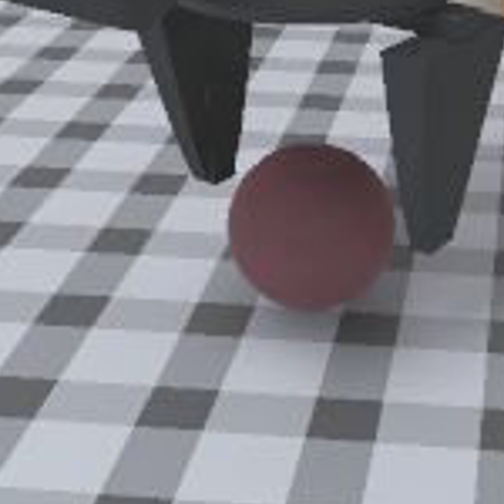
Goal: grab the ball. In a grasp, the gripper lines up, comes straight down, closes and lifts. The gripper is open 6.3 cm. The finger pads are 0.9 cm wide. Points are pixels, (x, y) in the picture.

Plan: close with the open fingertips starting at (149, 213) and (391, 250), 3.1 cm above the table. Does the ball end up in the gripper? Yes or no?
No
